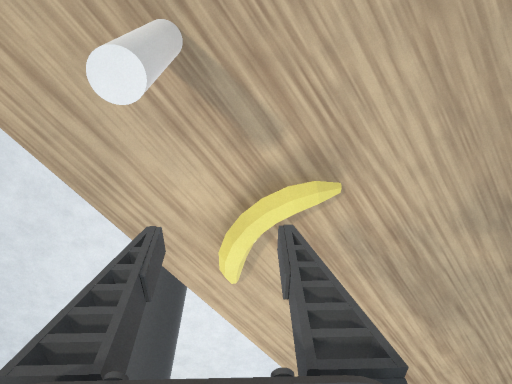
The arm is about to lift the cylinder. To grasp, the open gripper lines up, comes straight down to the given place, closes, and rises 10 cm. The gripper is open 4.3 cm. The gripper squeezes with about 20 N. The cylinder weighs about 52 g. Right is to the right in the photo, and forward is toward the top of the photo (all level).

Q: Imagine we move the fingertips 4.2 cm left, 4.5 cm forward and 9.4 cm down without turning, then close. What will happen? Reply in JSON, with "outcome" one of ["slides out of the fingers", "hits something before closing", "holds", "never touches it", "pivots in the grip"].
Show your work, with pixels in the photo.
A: Open fingertips: [108, 61] and [189, 61]
Their height above the table: 6.9 cm
Way in: clear.
The fingers overlap it by 3.6 cm from their tips.
Width at the pads: 2.7 cm
Once gripped, the pads press on it head-on.
Weight: about 52 g
Center of mass: [145, 53], 0.1 cm horizontally from the middle of where it's gripped
The pads can hold that.
Answer: {"outcome": "holds"}

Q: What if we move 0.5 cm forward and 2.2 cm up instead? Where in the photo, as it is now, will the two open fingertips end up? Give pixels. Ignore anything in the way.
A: [148, 270] and [283, 268]

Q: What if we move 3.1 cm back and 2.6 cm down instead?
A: [183, 253] and [271, 252]

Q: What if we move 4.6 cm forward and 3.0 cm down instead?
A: [163, 94] and [275, 94]

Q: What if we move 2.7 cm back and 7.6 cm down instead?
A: [195, 192] and [266, 192]
